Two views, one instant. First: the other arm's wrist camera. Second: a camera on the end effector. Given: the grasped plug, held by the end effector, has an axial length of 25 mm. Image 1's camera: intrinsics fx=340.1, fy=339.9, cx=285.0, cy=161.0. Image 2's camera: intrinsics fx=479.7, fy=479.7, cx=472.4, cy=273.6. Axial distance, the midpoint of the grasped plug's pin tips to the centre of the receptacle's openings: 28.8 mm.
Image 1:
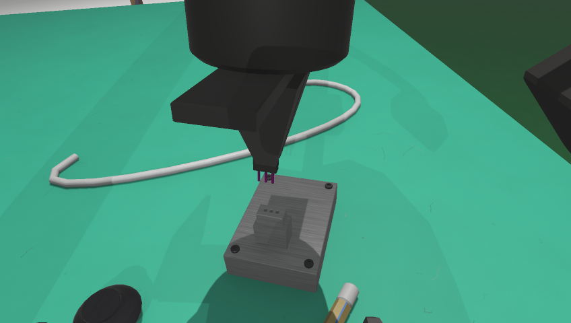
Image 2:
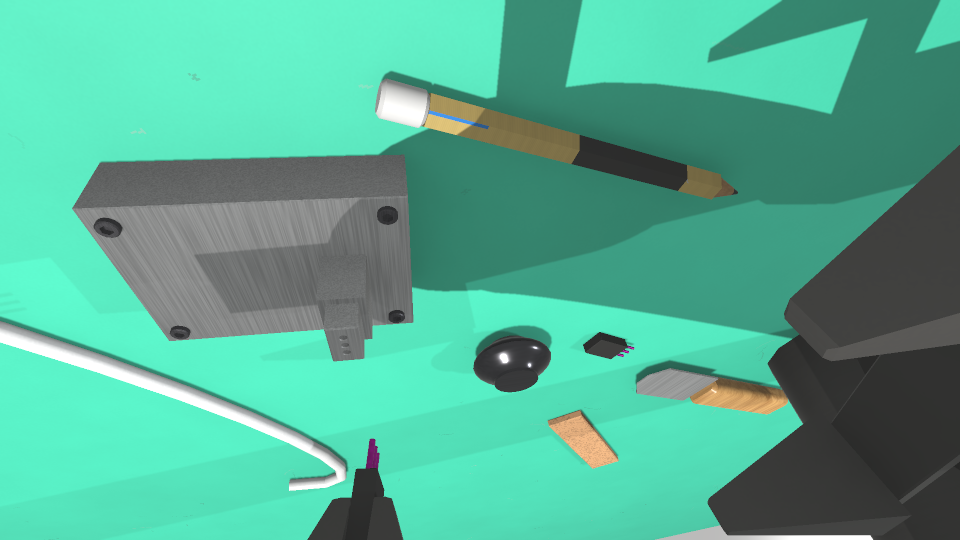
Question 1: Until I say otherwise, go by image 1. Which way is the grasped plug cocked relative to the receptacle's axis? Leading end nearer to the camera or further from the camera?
Nearer
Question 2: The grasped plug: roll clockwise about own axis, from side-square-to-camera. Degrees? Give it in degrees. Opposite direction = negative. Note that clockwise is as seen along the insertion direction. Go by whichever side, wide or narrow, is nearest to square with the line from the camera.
15.1
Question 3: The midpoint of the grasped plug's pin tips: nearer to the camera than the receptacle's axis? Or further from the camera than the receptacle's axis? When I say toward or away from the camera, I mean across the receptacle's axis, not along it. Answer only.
Nearer
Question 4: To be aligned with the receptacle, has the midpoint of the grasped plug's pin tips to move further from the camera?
Yes
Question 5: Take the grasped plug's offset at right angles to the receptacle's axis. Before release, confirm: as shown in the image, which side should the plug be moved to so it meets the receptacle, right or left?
Right
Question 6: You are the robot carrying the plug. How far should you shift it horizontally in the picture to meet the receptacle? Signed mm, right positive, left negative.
+1.2 mm
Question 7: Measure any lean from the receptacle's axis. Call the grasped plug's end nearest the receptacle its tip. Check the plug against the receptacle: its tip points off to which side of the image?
Left
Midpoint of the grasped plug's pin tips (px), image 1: [265, 181]
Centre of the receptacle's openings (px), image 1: [271, 211]
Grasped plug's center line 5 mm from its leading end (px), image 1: [265, 173]
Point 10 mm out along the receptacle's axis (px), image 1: [269, 198]
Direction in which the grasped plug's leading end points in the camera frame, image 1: [-0.03, 0.85, 0.52]
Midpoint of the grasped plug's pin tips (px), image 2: [374, 446]
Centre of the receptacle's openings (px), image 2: [345, 345]
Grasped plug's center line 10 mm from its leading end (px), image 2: [368, 493]
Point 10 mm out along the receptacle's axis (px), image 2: [343, 379]
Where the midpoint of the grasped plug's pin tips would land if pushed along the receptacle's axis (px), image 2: [373, 339]
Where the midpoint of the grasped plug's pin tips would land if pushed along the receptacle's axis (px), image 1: [270, 221]
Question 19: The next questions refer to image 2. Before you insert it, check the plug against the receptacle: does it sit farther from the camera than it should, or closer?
Closer
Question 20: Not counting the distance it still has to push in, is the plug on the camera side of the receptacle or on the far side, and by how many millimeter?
On the camera side, 2.6 mm.
